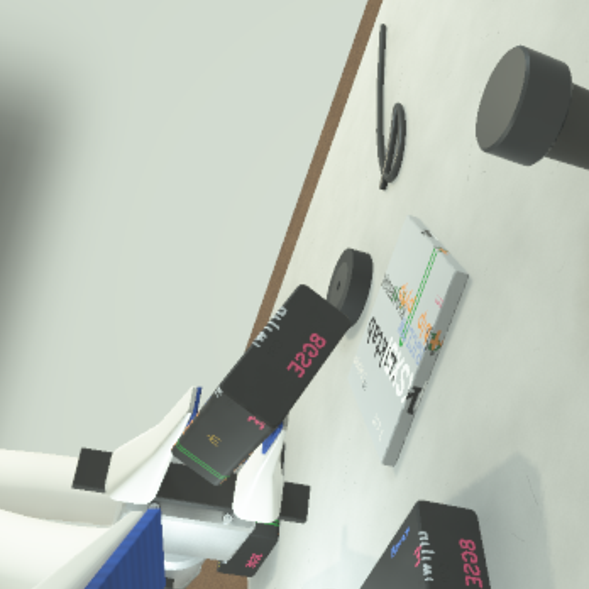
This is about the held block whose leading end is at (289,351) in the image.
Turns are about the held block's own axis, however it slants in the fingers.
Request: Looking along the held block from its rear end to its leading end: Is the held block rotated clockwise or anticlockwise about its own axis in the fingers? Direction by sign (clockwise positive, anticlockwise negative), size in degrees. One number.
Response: -26
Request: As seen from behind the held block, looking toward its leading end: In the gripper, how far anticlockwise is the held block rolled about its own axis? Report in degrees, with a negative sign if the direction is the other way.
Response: 26
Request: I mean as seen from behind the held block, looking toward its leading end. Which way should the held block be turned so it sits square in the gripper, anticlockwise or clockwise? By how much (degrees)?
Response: 26° clockwise
